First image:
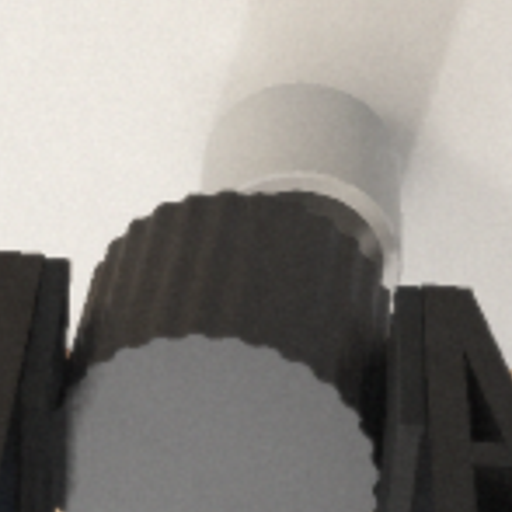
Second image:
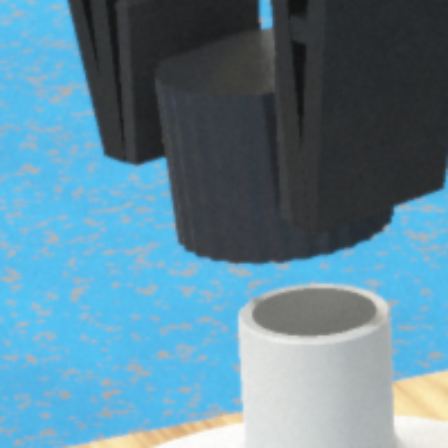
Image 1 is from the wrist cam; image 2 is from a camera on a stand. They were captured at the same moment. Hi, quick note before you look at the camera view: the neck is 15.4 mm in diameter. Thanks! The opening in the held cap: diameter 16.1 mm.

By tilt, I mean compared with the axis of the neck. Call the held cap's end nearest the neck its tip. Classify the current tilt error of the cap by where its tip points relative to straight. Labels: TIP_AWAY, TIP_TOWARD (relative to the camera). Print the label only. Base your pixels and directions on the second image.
TIP_TOWARD
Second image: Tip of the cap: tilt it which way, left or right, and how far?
4° to the left
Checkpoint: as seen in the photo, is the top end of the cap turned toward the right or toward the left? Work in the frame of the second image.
left
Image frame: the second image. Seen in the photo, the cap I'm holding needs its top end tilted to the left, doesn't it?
No
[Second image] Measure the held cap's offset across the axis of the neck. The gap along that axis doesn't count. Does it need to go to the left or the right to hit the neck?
right
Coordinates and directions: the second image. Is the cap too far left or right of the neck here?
left
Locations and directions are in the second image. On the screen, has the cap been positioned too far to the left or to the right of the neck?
It has been positioned too far to the left.
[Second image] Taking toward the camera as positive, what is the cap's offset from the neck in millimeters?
-3 mm
